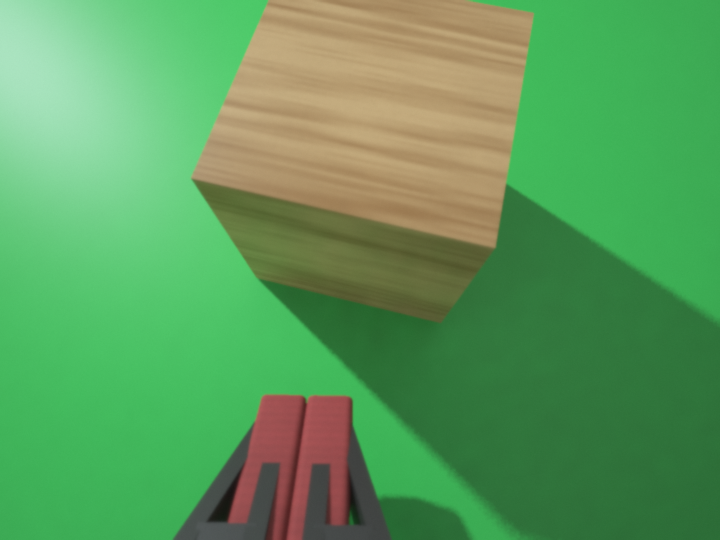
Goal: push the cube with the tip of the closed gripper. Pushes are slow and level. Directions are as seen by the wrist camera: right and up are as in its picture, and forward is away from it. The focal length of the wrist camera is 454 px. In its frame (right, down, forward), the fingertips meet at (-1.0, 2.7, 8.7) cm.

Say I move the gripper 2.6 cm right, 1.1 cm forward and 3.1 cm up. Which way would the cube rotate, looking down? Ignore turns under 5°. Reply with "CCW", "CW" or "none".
CCW
